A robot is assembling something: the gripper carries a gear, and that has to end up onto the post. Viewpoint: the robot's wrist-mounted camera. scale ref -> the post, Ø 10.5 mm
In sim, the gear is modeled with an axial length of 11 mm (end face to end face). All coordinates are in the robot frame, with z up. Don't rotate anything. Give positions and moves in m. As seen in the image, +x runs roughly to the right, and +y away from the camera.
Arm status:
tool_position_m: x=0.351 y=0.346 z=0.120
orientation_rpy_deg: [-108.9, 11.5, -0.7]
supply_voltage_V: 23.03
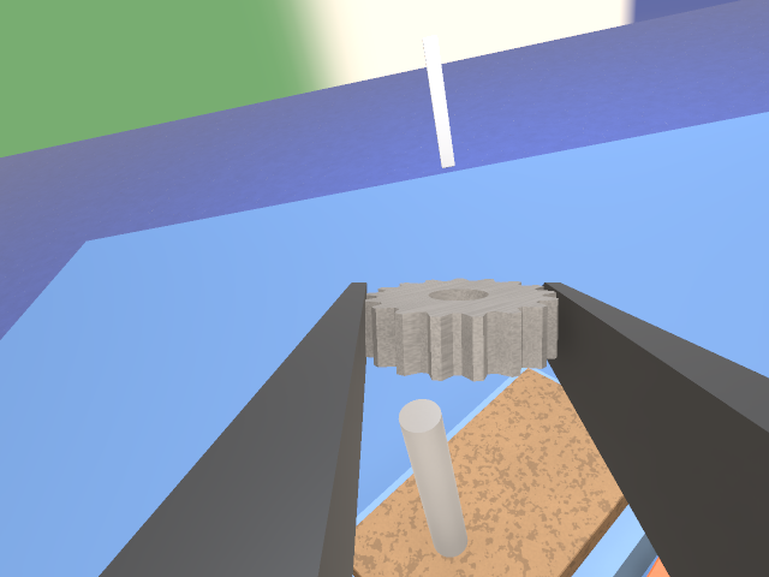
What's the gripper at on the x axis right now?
0.351 m
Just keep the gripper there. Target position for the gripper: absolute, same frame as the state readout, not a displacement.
x=0.351 y=0.346 z=0.120
